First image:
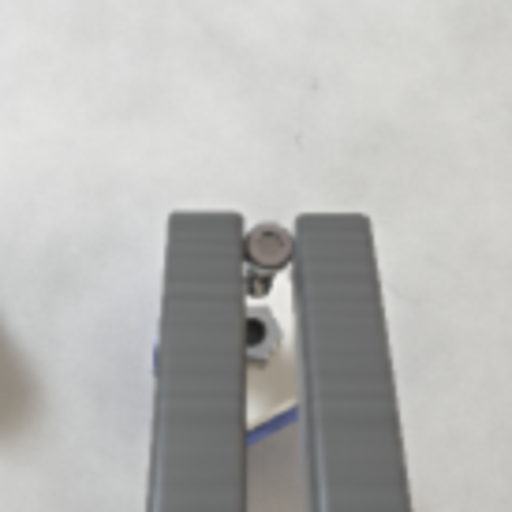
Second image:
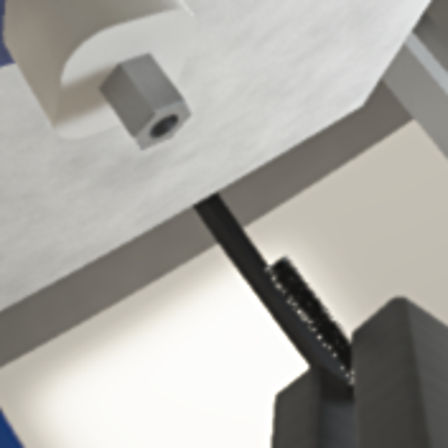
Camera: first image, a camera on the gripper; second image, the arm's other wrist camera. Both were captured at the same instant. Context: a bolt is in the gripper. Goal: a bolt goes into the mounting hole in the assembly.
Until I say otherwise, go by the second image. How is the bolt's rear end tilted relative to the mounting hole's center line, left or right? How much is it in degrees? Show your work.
Tip at [276, 262]
20 mm back along its center line: [348, 354]
If it were straight, that would be at [351, 352]
The difference has a component of 3.2 px left
At about 5.99 px/mm, that's 3.2 / 5.99 = 0.5 mm
Its rear end leans asin(0.5 / 20) = 1° that way, so its tip points right
Answer: left, 1°

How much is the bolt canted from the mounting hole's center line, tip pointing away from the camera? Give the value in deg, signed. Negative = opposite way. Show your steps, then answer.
If it were straight, the bolt would be seen about 80° from end-on
It's seen about 81° from end-on
Its rear end leans 81 - 80 = 1° away from the camera, so its tip points toward the camera
Answer: -1

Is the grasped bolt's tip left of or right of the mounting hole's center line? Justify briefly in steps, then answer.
Tip at [276, 262], mounting hole at [163, 126]
Gap along the axis ≈ 32.1 mm
Pushed straight in, it lands at [170, 126]
Its miss has a component of 5.6 px right
Scale that way ≈ 5.36 px/mm
Offset = 5.6 / 5.36 = 1.0 mm
Answer: right
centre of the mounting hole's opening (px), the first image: [251, 331]
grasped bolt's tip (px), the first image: [257, 286]
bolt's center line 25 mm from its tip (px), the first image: [268, 249]
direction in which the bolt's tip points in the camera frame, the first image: [-0.03, 0.25, 0.97]
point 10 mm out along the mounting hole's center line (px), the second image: [194, 167]
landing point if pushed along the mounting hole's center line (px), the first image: [251, 321]
